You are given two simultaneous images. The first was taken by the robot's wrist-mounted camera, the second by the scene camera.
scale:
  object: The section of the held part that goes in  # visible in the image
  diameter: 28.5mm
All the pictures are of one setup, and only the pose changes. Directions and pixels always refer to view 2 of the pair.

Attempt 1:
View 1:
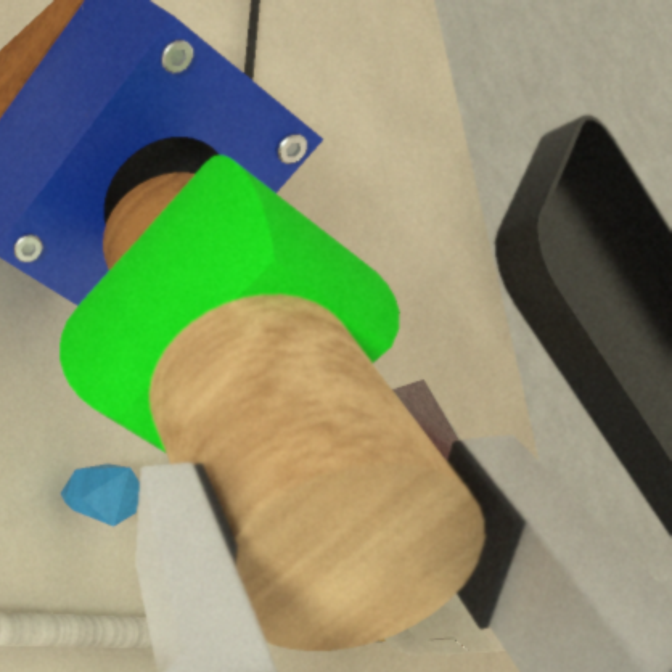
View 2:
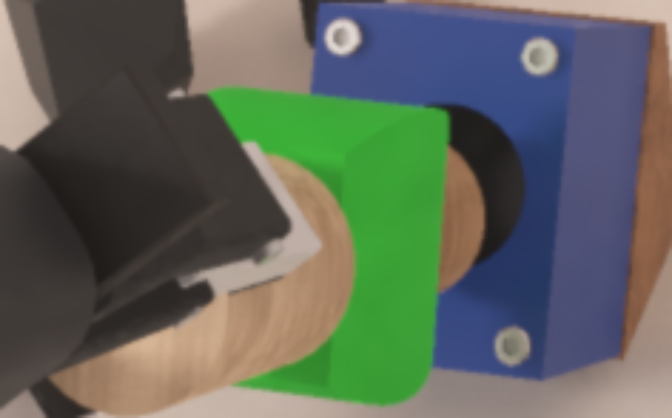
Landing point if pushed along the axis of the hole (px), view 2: (433, 210)
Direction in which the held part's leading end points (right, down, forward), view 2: [0.29, 0.00, 0.96]

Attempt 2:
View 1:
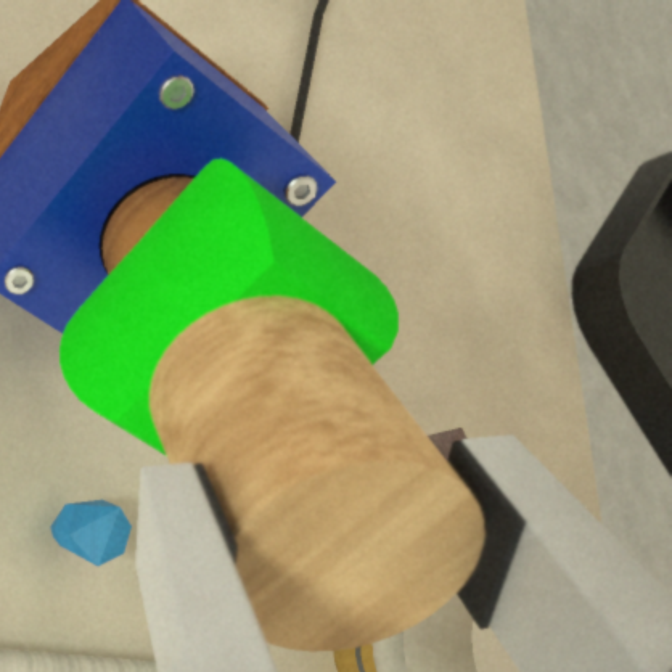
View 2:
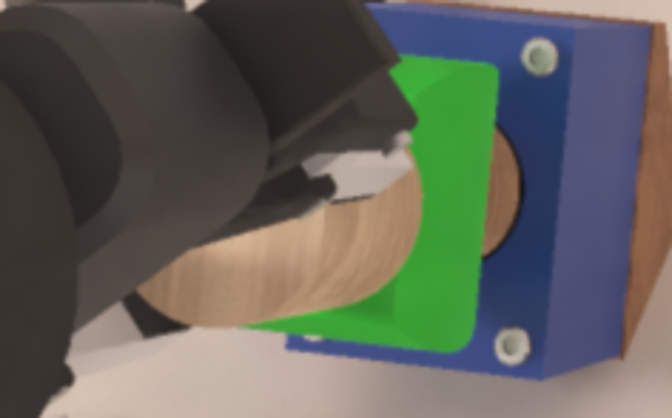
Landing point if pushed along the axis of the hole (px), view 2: (444, 186)
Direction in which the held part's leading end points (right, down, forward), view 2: [0.22, 0.08, 0.97]

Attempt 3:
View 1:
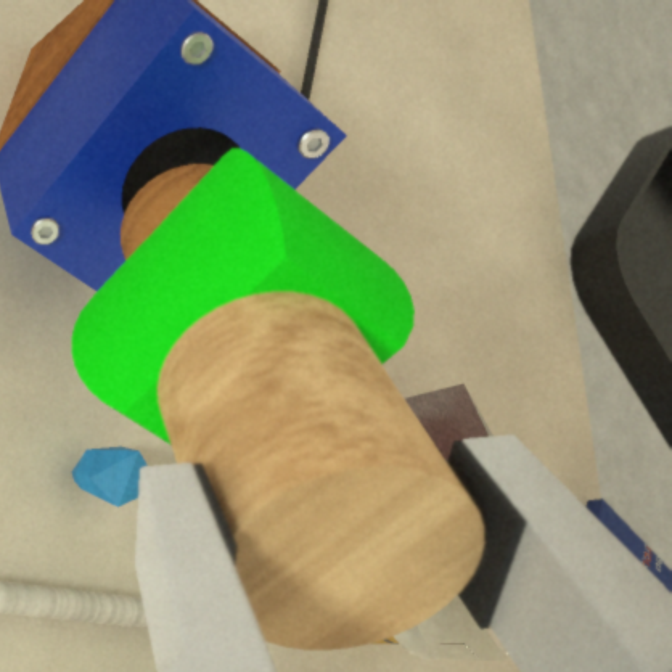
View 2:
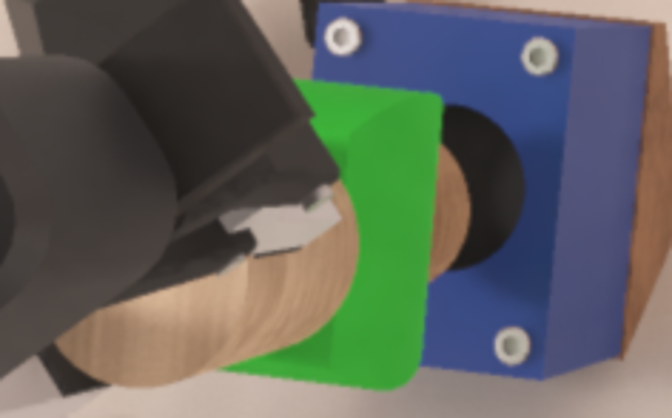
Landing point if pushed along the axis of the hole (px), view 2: (426, 201)
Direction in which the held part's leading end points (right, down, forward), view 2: [0.24, 0.03, 0.97]
